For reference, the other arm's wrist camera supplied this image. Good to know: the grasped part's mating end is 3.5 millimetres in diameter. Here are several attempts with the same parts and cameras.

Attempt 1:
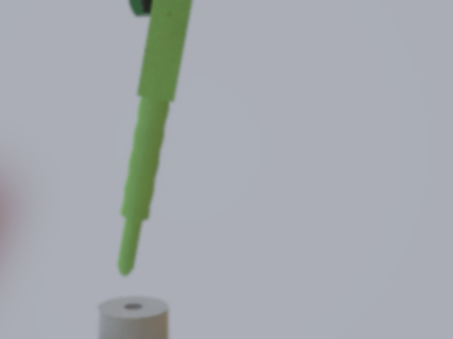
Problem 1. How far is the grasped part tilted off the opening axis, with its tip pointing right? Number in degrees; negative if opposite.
-10
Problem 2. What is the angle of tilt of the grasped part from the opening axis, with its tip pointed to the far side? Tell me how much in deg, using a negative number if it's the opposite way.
12
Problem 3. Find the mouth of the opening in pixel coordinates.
(133, 306)
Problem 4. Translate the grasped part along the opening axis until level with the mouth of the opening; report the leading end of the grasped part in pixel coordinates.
(124, 303)
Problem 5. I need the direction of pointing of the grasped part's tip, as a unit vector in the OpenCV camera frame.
[-0.18, 0.94, 0.30]

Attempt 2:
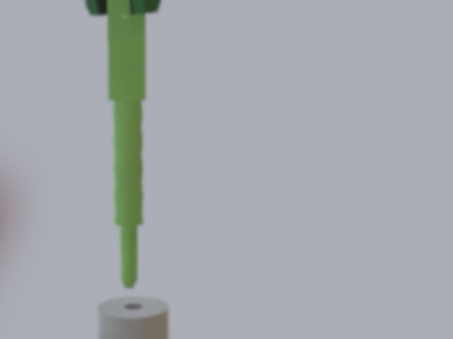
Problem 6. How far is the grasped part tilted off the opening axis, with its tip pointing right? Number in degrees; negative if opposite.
0
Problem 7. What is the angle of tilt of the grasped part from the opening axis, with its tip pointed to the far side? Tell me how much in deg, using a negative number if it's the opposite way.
0
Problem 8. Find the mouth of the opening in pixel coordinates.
(133, 306)
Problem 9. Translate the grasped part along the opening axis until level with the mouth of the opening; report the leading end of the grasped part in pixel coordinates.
(129, 305)
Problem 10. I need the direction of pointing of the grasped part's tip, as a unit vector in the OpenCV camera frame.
[0.00, 0.99, 0.12]

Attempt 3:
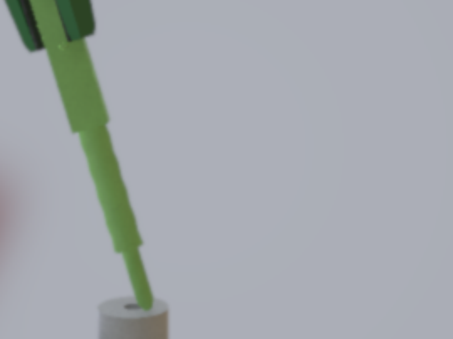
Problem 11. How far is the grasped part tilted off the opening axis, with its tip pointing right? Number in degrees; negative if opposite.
16
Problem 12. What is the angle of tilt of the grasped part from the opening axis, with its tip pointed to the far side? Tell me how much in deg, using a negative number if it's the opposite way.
2
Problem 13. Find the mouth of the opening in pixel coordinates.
(133, 306)
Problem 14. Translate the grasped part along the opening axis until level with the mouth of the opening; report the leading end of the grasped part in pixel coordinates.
(148, 311)
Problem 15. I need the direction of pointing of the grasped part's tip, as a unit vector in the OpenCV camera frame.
[0.28, 0.95, 0.17]

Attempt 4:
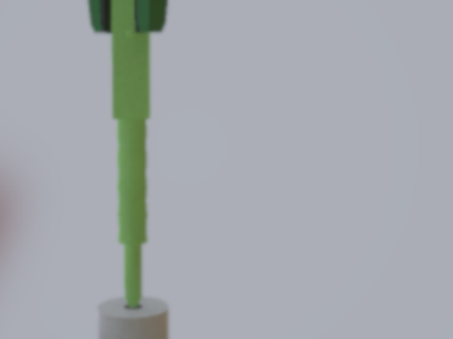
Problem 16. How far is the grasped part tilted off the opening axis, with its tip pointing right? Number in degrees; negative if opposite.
0
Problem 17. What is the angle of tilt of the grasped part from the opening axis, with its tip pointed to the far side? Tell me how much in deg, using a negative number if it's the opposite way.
0
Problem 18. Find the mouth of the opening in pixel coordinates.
(133, 306)
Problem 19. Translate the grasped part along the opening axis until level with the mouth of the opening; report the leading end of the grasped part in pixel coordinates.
(133, 306)
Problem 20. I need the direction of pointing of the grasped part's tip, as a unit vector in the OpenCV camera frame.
[0.00, 0.99, 0.12]
